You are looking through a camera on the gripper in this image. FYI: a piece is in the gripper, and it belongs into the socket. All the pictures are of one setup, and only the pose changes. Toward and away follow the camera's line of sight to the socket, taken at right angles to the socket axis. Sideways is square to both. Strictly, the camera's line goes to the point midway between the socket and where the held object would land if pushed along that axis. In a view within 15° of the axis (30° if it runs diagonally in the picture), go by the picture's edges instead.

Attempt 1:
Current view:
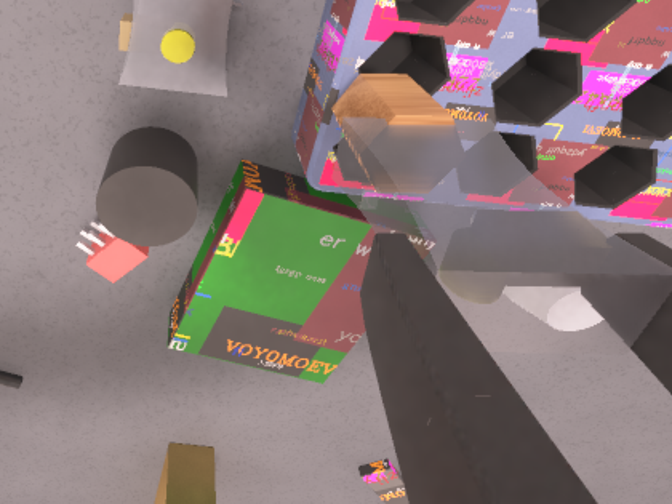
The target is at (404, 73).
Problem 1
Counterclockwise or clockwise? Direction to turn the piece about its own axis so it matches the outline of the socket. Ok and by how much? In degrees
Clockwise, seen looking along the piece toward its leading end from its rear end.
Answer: 6.5 degrees clockwise
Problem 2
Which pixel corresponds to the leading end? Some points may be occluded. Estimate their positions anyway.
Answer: (374, 107)

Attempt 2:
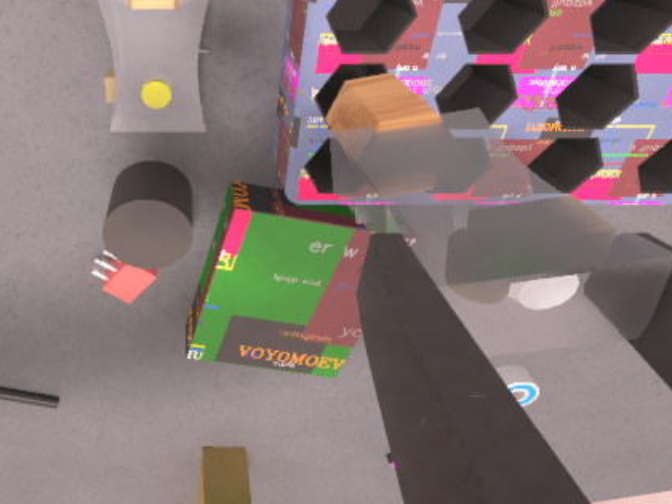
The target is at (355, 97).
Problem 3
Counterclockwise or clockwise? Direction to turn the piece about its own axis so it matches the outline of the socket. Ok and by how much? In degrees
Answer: 11.3 degrees clockwise
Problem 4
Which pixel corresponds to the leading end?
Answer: (367, 109)

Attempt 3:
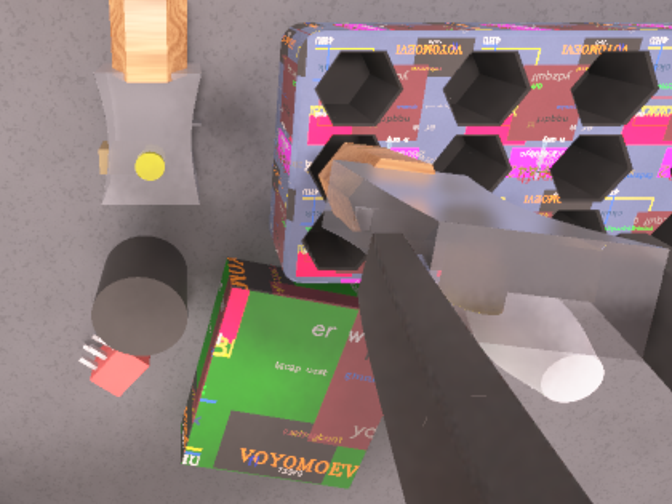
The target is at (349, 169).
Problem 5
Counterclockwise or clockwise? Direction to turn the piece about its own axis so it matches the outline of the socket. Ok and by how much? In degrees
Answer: 7.2 degrees counterclockwise
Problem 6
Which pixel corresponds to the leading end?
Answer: (357, 179)

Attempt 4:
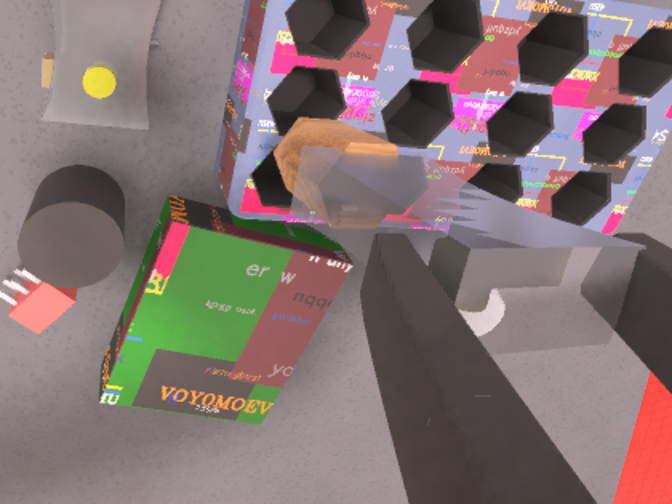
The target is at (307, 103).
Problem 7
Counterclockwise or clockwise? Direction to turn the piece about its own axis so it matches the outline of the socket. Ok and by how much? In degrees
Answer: 0.4 degrees counterclockwise
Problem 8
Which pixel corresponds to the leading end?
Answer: (310, 153)

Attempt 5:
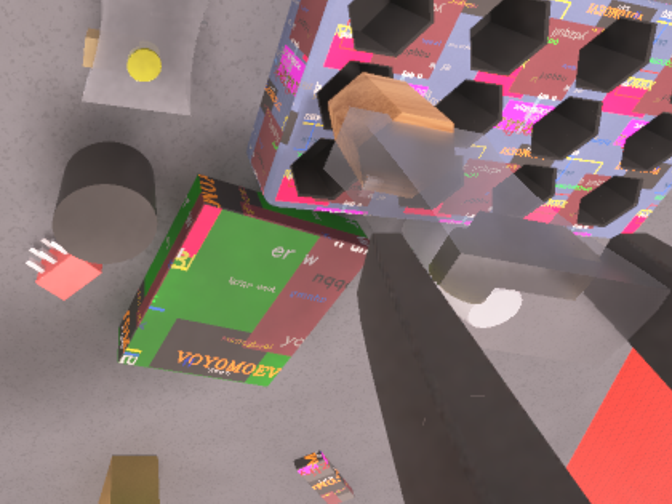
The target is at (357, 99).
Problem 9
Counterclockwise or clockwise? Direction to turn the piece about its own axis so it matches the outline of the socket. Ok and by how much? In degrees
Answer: 1.0 degrees counterclockwise
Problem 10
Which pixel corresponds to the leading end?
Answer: (367, 109)

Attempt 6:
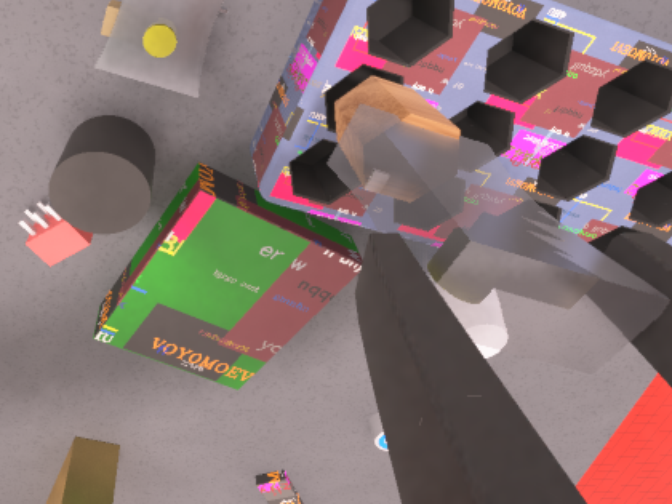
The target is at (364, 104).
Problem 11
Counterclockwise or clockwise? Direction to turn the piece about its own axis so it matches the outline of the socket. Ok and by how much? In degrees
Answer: 0.3 degrees counterclockwise
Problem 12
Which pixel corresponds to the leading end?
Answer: (372, 113)

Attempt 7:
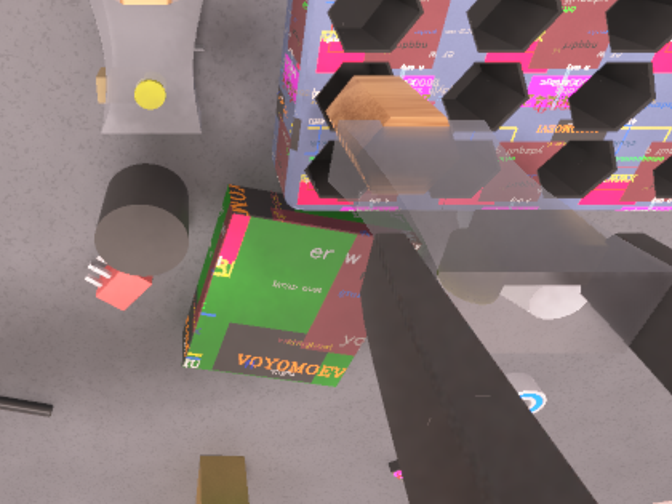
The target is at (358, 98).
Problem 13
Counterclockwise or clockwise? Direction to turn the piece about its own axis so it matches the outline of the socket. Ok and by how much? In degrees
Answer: 0.0 degrees
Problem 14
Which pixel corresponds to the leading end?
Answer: (367, 109)

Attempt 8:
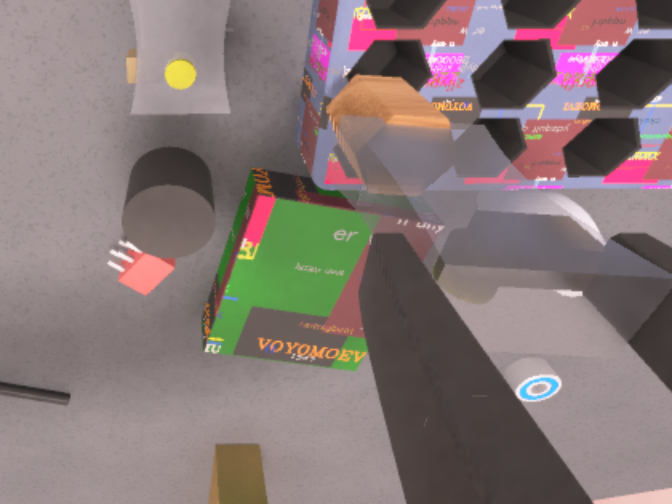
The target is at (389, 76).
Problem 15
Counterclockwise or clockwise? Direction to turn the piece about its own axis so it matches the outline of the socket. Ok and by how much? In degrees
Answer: 4.6 degrees counterclockwise
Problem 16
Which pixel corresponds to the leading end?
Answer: (367, 109)
